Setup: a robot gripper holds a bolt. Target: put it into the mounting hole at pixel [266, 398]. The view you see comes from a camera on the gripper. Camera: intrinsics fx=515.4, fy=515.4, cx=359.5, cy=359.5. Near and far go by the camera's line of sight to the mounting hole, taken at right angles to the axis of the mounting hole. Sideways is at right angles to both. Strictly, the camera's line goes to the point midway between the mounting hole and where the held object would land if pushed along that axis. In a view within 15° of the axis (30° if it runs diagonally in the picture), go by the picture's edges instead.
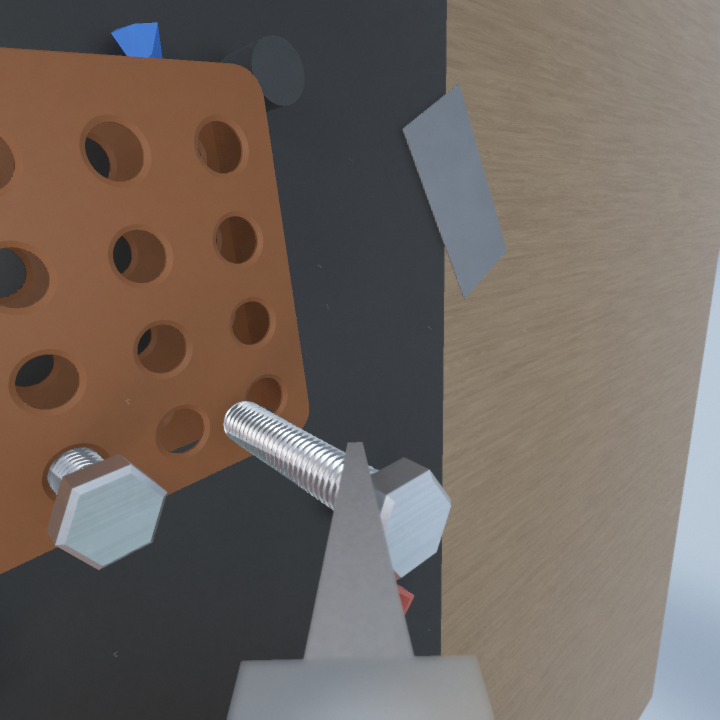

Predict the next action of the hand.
Tilt the bolt's rear end 2° up in the image and 2° away from the camera, pivoting on its tip. Shift the bolt 11 mm up in the image and 7 mm away from the camera. Then push it straight in.

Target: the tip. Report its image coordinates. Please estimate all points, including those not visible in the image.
(241, 420)

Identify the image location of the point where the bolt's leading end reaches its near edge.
(226, 413)

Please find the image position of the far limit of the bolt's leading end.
(256, 426)

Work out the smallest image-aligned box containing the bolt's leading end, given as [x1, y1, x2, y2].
[223, 401, 258, 438]

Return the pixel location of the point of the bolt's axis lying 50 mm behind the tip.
(317, 467)

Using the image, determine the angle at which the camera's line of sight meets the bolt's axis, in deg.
33°

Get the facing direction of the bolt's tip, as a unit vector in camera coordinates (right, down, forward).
[-0.63, -0.20, 0.75]

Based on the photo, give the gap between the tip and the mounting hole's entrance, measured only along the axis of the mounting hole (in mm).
2 mm

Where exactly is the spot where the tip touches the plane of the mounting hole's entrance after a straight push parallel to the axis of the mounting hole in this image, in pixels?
(239, 419)
